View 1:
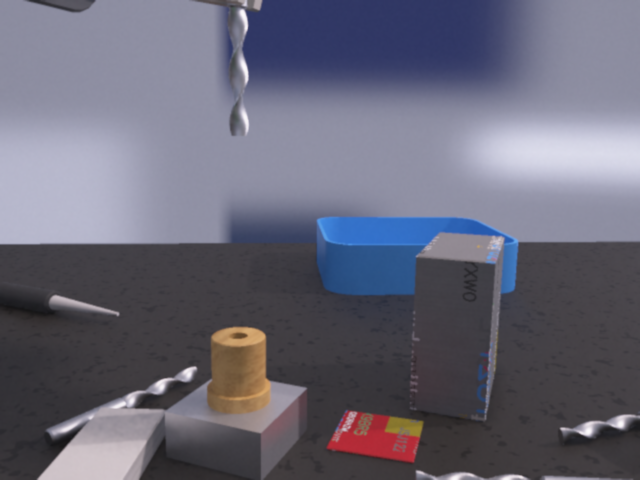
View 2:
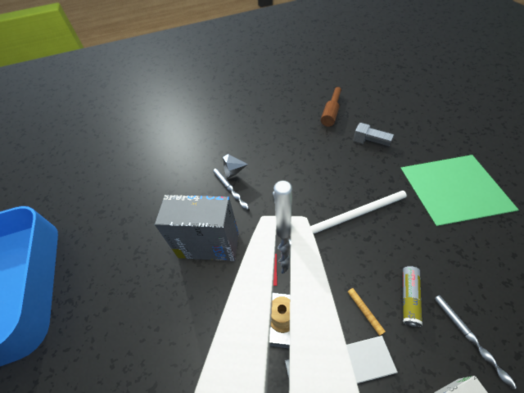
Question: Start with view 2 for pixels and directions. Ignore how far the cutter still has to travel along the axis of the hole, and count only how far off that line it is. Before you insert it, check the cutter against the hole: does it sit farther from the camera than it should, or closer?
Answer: Farther
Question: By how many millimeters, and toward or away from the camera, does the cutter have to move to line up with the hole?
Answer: 2.3 mm toward the camera.
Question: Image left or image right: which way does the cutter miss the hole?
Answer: Image right
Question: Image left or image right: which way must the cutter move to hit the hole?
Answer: Image left
